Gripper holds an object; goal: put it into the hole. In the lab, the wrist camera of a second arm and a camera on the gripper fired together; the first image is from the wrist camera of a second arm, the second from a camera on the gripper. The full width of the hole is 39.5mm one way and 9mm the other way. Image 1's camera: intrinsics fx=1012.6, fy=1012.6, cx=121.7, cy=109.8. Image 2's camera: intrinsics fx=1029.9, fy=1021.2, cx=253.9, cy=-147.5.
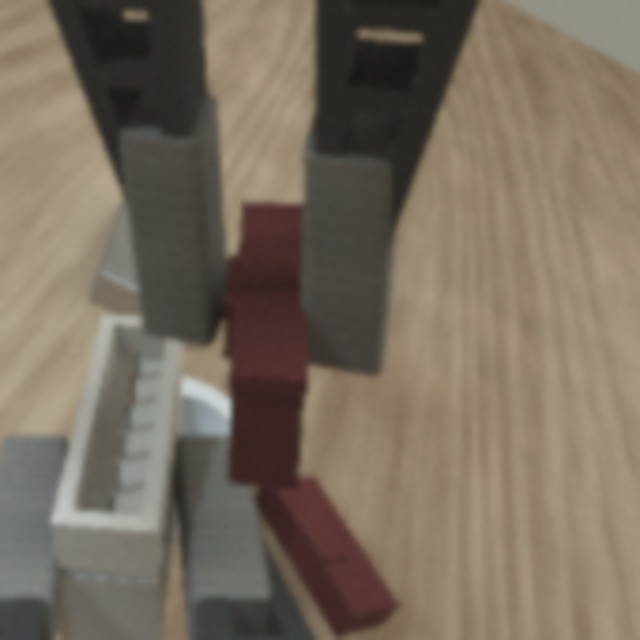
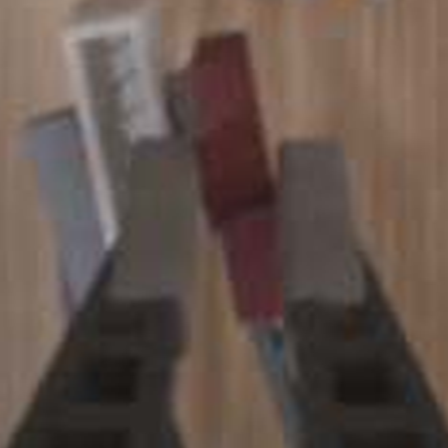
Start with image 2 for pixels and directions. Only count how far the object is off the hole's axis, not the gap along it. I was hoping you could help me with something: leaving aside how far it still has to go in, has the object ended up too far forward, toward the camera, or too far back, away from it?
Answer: forward
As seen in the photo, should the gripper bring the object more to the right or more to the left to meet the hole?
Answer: It should bring it more to the left.
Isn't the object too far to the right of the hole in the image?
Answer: Yes
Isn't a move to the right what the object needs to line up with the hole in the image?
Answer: No
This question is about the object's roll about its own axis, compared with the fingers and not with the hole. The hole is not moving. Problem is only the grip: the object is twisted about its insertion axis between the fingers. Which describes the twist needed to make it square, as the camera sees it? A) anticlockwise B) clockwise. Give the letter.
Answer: B
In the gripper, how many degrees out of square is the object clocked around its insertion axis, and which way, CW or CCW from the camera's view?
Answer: 11° CCW
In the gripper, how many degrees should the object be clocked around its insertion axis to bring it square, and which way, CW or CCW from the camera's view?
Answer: 11° CW
